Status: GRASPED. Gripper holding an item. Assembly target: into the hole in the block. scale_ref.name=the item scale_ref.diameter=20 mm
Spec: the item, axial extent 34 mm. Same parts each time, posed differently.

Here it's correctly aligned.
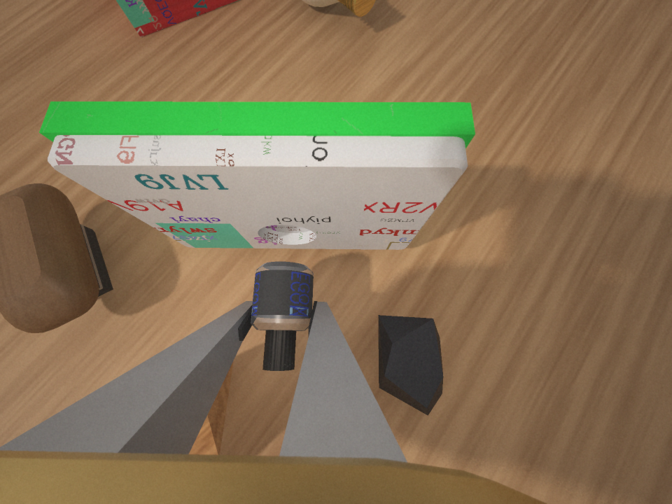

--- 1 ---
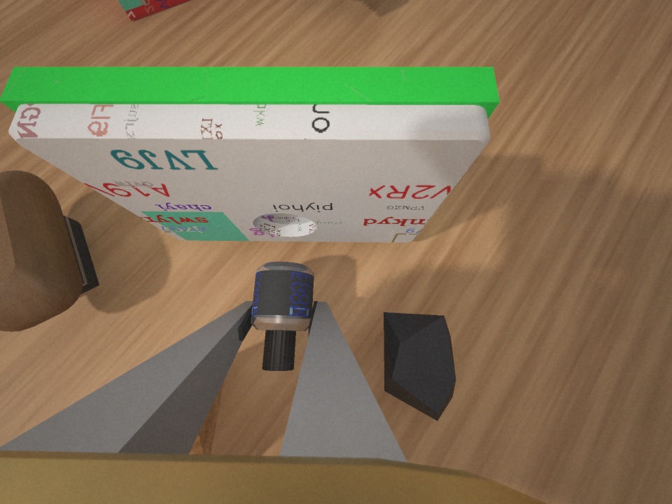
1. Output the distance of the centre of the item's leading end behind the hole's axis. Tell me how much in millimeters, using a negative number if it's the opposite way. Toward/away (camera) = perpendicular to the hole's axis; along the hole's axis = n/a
8
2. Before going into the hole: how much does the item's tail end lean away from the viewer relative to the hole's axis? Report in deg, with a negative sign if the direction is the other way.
0
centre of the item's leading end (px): (286, 267)
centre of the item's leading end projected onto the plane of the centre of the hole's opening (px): (288, 234)
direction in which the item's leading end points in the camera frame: [0.03, -0.96, 0.28]

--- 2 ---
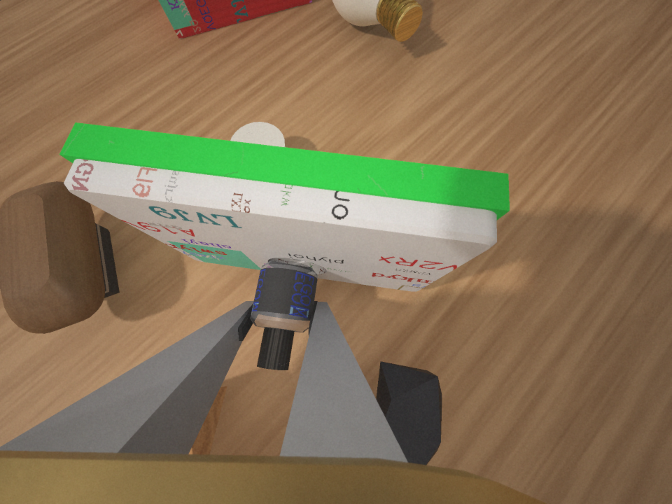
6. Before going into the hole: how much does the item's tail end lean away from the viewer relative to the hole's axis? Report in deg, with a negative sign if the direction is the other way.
-2
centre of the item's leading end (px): (290, 266)
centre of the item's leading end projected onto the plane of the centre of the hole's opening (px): (291, 265)
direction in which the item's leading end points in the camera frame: [0.12, -0.94, 0.31]

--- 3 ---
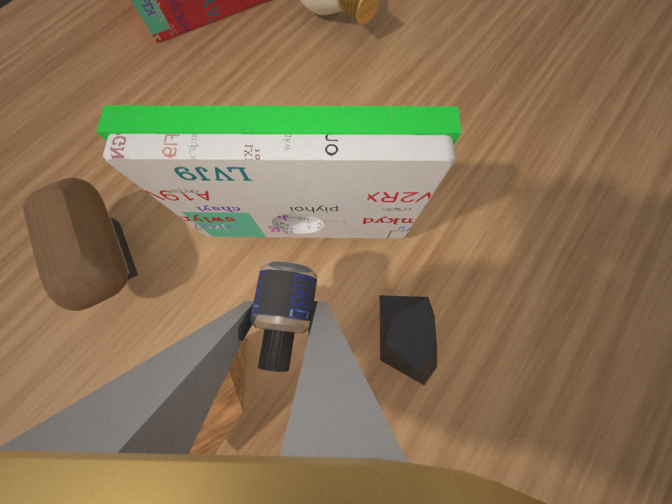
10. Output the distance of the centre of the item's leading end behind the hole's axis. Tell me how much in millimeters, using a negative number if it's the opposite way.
-10
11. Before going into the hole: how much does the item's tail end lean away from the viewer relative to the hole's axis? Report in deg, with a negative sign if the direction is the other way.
2
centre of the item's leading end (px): (290, 267)
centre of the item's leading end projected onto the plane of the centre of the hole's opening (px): (293, 214)
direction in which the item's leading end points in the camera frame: [0.12, -0.96, 0.27]

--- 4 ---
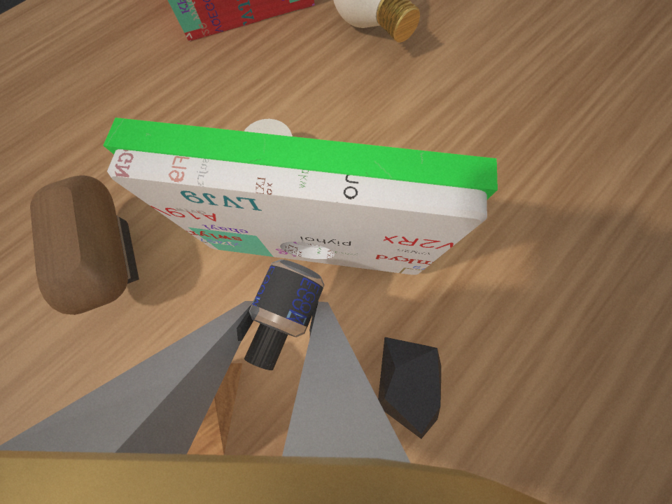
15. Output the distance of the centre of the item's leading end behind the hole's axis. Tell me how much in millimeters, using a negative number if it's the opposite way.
-7
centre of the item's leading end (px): (300, 269)
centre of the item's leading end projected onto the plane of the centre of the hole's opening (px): (304, 245)
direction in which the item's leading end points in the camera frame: [0.37, -0.89, 0.27]

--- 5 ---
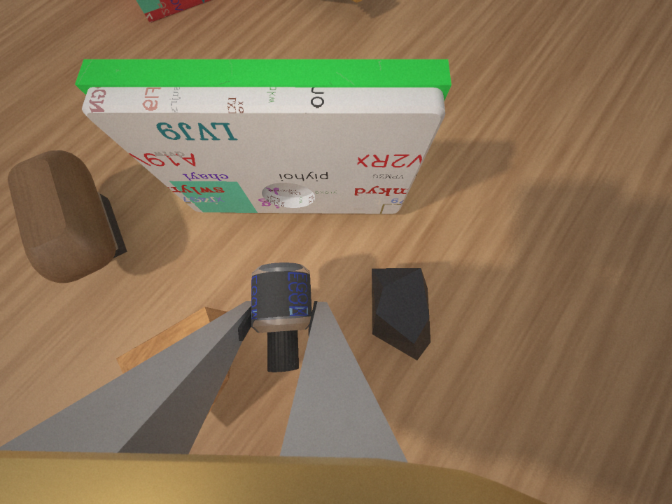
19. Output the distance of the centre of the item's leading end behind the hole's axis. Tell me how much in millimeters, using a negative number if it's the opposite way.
-5
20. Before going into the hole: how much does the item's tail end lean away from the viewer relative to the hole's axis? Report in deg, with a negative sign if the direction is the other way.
1
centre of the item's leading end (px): (281, 267)
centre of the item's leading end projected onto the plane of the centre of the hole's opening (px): (286, 190)
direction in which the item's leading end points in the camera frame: [-0.07, -0.96, 0.25]

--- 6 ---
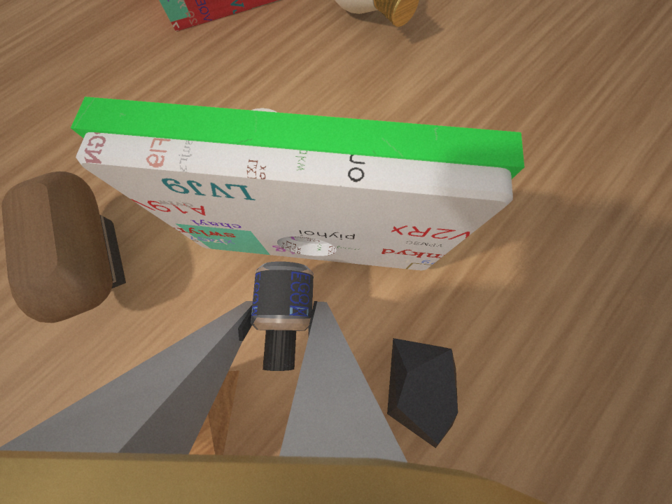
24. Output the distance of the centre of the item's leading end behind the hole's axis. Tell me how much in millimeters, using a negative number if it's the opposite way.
3
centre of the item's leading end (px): (285, 267)
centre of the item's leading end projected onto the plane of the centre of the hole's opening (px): (288, 246)
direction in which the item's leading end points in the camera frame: [0.01, -0.96, 0.29]

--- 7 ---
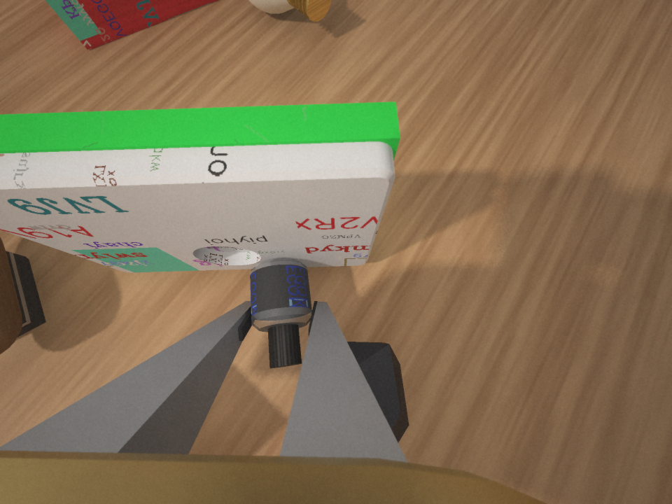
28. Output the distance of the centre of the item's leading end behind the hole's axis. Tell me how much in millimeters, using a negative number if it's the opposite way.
4
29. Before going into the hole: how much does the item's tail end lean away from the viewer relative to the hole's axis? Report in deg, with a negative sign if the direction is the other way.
-6
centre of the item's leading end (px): (278, 266)
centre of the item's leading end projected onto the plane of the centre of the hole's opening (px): (279, 263)
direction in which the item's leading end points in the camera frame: [-0.14, -0.91, 0.38]
